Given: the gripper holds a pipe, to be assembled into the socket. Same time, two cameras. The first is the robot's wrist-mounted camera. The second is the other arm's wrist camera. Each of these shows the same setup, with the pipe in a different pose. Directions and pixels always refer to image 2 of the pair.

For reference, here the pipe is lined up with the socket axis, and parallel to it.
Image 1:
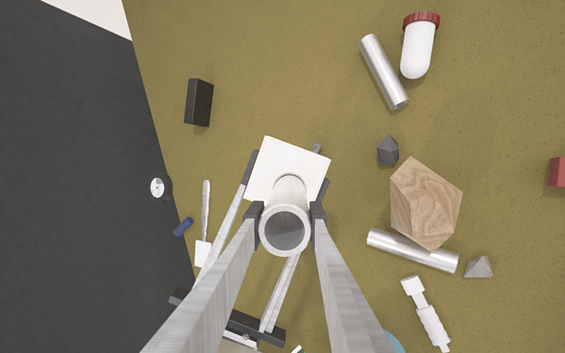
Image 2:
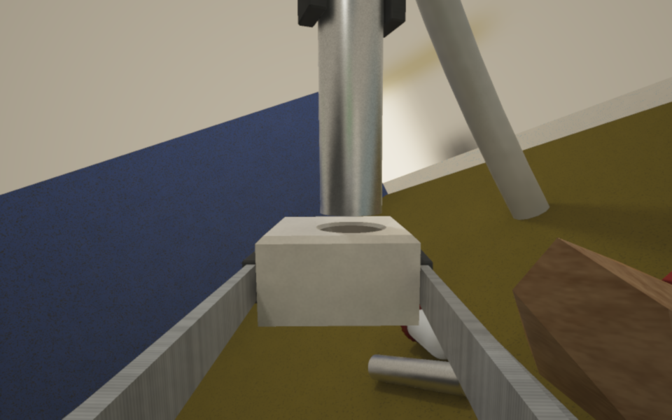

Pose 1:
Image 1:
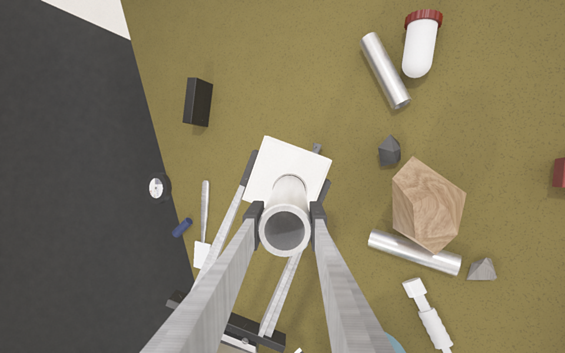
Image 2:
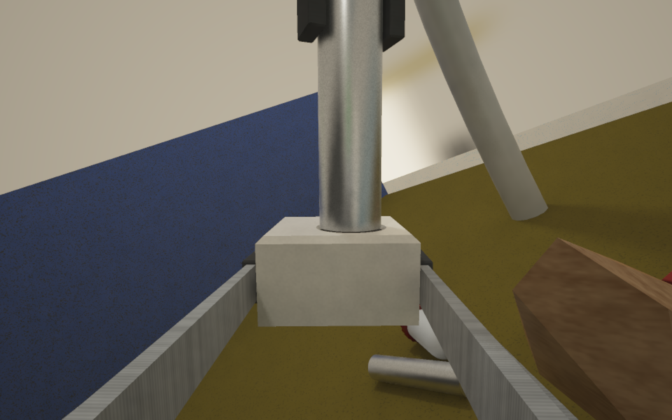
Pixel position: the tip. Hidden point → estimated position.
(350, 226)
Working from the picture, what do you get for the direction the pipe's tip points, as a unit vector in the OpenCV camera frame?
[0.01, 0.99, 0.11]

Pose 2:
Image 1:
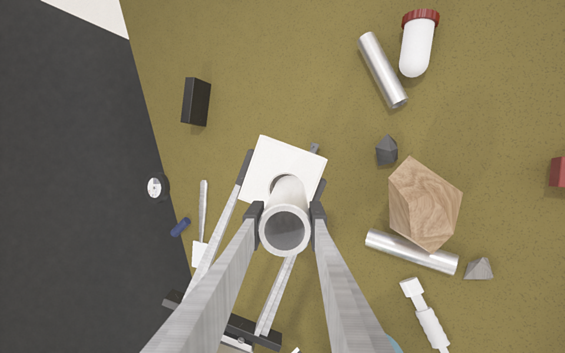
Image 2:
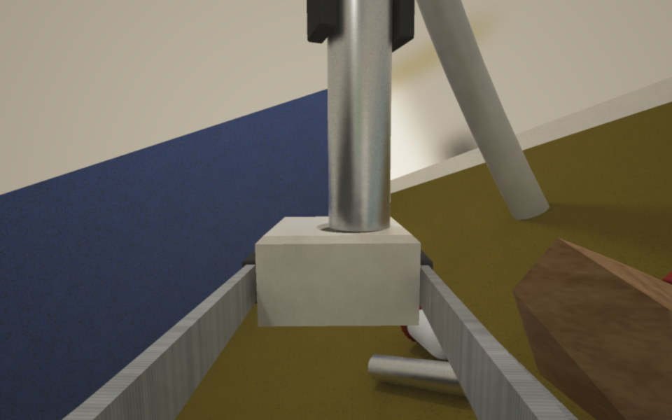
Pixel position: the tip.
(359, 226)
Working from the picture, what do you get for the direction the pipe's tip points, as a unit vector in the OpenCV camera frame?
[0.01, 0.99, 0.11]

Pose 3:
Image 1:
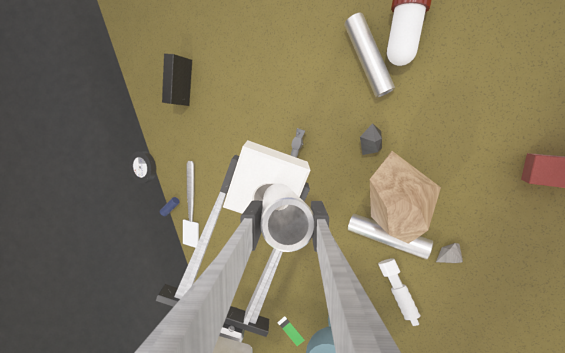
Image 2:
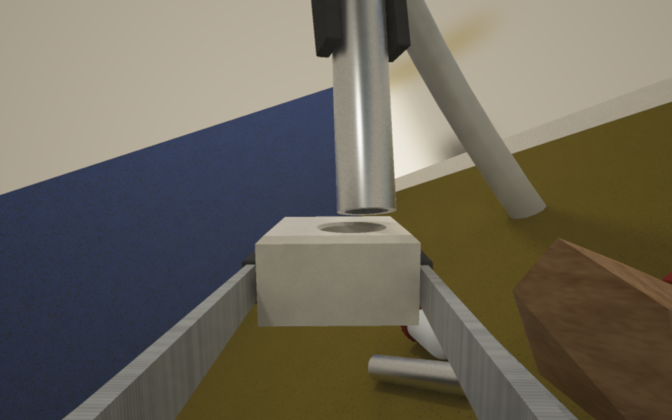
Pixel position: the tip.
(366, 211)
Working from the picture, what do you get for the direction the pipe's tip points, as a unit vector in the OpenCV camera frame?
[0.03, 0.99, -0.13]

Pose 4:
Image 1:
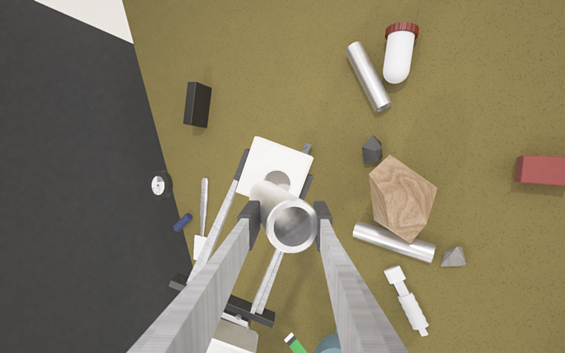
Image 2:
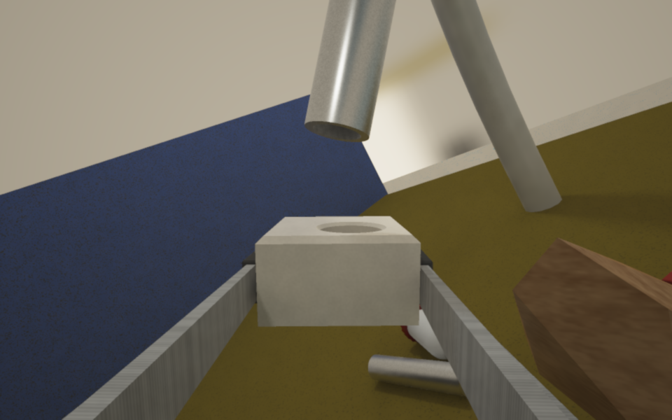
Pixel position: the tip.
(336, 132)
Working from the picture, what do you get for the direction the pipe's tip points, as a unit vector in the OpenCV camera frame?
[-0.19, 0.98, -0.02]
